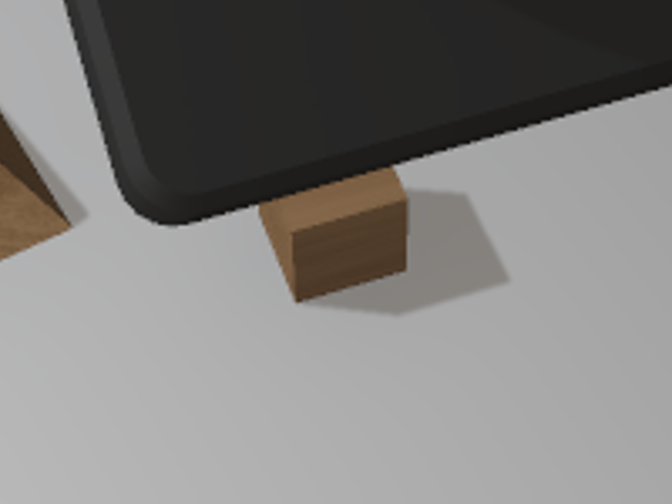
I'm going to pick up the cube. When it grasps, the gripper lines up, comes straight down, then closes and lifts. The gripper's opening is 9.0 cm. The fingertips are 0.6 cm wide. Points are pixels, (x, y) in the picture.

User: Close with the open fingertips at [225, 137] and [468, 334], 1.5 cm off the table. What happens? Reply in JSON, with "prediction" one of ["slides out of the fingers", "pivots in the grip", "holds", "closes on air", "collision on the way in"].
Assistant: {"prediction": "holds"}
